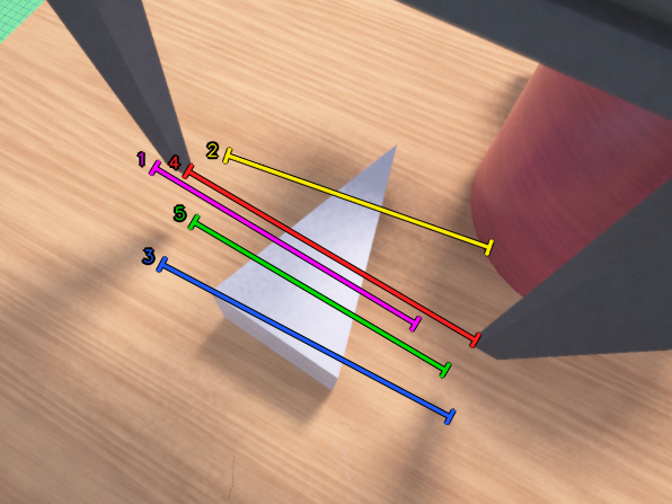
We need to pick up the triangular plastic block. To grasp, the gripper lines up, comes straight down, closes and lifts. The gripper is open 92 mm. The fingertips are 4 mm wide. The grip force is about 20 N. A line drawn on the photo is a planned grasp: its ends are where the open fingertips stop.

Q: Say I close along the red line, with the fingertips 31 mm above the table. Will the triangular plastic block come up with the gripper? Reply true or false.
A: false
